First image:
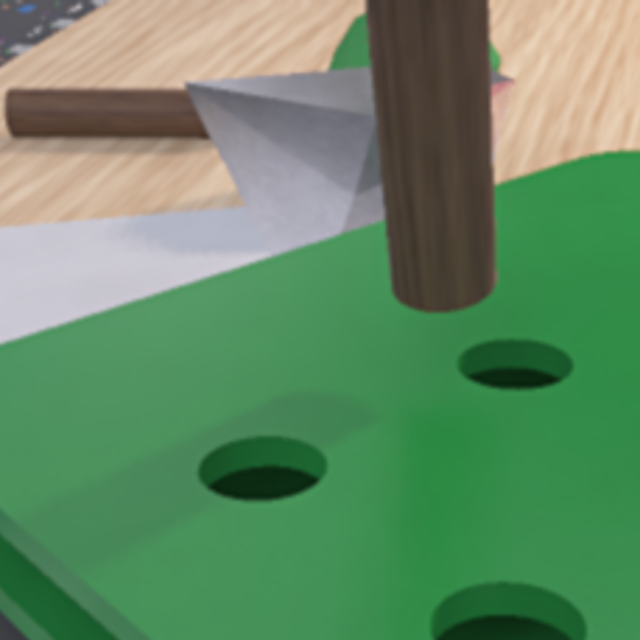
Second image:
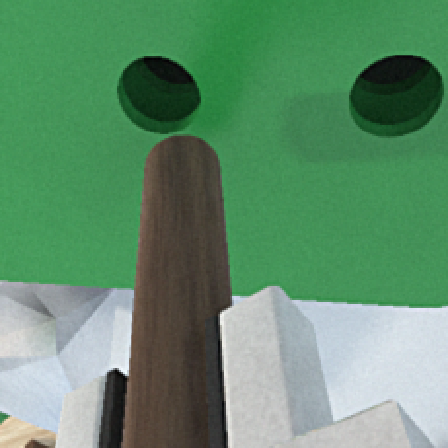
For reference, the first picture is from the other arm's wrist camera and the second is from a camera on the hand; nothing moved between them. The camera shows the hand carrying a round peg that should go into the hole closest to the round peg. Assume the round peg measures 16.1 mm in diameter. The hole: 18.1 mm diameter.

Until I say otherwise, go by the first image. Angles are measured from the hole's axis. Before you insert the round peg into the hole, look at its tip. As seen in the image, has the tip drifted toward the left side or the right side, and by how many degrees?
The right side, 3.8 degrees
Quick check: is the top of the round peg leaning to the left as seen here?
Yes.
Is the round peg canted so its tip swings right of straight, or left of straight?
Right
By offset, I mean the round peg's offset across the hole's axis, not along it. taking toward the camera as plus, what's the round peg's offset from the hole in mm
-2 mm
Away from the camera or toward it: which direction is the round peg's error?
Away from the camera.
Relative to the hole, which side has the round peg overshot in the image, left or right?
Left
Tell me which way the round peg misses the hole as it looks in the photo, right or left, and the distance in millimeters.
Left, 11 millimeters
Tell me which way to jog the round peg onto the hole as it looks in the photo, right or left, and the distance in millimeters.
Right, 11 millimeters
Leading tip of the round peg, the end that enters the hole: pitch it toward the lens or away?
Toward the lens
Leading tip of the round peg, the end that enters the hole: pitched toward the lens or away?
Away
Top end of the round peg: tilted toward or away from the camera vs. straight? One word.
toward
